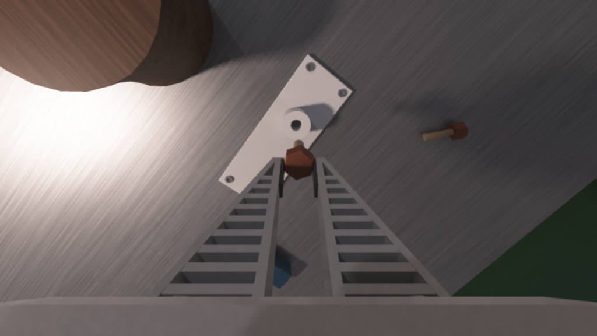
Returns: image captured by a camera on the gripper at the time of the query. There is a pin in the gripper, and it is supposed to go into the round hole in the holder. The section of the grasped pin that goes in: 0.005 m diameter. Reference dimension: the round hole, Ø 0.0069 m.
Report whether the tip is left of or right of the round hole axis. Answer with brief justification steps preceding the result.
Tip at (298, 144), round hole at (296, 125)
Gap along the axis ≈ 42.2 mm
Pushed straight in, it lands at (293, 128)
Its miss has a component of 2.9 px left
Scale that way ≈ 1.62 px/mm
Offset = 2.9 / 1.62 = 1.8 mm
Answer: left

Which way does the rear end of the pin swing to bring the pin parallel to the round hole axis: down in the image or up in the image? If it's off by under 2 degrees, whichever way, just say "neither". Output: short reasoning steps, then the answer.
Tip at (298, 144)
20 mm back along its center line: (298, 158)
If it were straight, that would be at (302, 156)
The difference has a component of 2.2 px down in the image
At about 2.34 px/mm, that's 2.2 / 2.34 = 0.9 mm
Its rear end leans asin(0.9 / 20) = 3° that way, so its tip points up in the image
Answer: up

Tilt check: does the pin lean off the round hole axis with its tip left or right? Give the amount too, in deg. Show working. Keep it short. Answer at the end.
Tip at (298, 144)
20 mm back along its center line: (298, 158)
If it were straight, that would be at (302, 156)
The difference has a component of 3.6 px left
At about 2.44 px/mm, that's 3.6 / 2.44 = 1.5 mm
Its rear end leans asin(1.5 / 20) = 4° that way, so its tip points right
Answer: right, 4 degrees

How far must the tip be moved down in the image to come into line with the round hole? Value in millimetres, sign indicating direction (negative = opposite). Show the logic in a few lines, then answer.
Tip at (298, 144), round hole at (296, 125)
Gap along the axis ≈ 42.2 mm
Pushed straight in, it lands at (293, 128)
Its miss has a component of 2.8 px down in the image
Scale that way ≈ 1.61 px/mm
Offset = 2.8 / 1.61 = 1.7 mm
Answer: -1.7

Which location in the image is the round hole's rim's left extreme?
(291, 125)

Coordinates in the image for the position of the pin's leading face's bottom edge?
(298, 149)

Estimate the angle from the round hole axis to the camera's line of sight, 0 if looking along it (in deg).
11 degrees

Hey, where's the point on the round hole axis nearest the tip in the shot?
(302, 141)
